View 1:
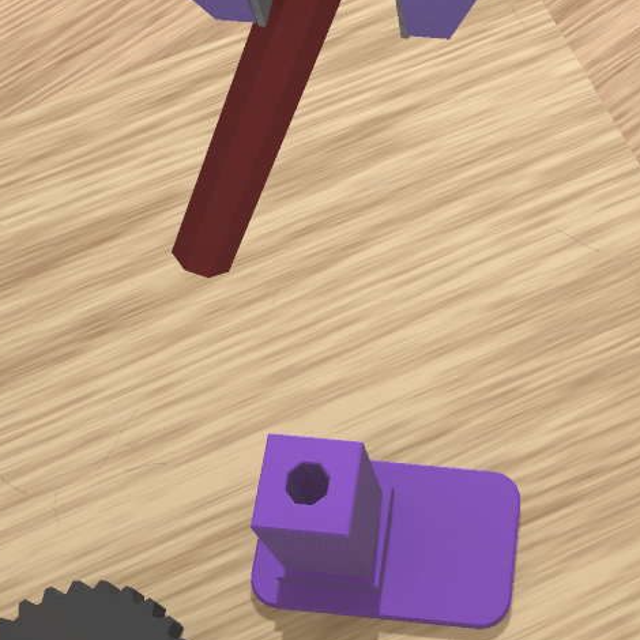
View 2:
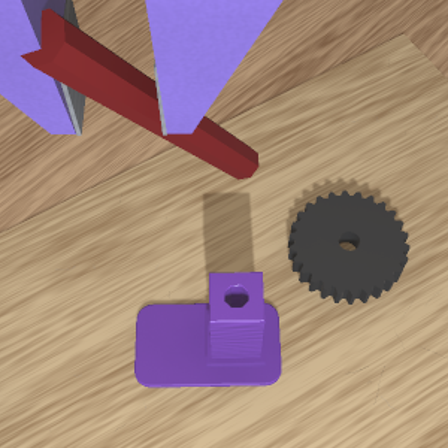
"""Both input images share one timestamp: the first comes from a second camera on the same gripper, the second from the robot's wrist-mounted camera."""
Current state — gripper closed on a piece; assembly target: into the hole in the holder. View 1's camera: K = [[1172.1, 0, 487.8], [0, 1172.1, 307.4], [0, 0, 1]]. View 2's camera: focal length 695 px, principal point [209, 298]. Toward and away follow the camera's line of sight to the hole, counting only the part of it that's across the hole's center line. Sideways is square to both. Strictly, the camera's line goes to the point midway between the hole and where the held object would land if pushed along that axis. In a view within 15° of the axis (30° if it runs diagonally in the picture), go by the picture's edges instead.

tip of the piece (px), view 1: [203, 253]
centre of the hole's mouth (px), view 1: [307, 483]
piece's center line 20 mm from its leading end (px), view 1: [243, 148]
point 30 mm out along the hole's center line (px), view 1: [279, 436]
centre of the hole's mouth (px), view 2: [236, 296]
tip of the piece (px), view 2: [243, 162]
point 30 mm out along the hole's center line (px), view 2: [237, 257]
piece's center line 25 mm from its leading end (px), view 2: [199, 135]
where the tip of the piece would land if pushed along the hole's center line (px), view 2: [237, 311]
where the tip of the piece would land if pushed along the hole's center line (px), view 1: [310, 455]
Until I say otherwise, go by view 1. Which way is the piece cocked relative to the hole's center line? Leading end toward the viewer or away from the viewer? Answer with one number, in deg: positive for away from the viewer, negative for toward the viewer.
-1
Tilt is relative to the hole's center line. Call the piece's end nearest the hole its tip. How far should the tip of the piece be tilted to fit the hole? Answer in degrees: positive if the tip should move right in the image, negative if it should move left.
+31°
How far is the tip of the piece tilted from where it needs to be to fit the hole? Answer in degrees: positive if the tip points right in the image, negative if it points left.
-31°
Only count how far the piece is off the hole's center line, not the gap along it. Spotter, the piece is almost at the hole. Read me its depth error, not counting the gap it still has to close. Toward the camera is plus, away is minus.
-4.9 mm
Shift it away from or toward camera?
Toward
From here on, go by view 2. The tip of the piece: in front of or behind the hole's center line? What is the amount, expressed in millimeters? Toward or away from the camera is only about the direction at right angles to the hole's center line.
5.9 mm in front
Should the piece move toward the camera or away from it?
away
